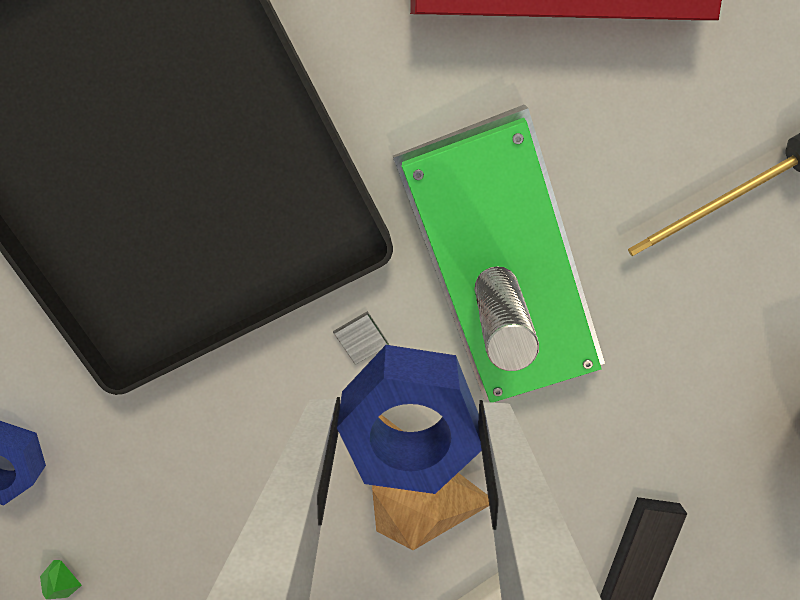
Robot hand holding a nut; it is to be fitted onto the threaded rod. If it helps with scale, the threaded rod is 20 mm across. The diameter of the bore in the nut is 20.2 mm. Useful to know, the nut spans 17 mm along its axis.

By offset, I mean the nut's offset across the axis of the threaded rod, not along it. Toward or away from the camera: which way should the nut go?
Away from the camera
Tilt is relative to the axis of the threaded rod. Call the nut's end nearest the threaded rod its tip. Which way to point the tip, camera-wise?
Away from the camera.
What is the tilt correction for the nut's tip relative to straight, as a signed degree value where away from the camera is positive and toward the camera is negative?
+3°
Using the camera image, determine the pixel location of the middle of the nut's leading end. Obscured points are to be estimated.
[410, 400]
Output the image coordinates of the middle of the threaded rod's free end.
[512, 348]
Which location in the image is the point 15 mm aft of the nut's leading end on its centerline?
[410, 433]
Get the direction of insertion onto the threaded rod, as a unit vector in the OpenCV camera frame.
[0.02, -0.39, 0.92]
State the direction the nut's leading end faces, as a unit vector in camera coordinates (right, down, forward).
[0.01, -0.43, 0.90]
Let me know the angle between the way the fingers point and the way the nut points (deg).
3°
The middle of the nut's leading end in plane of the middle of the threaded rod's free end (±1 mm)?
No
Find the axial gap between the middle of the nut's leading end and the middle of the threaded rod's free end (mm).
73.4 mm
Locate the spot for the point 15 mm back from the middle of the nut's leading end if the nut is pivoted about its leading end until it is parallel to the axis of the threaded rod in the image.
[409, 431]
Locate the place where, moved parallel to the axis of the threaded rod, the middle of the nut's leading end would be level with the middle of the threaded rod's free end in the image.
[412, 296]
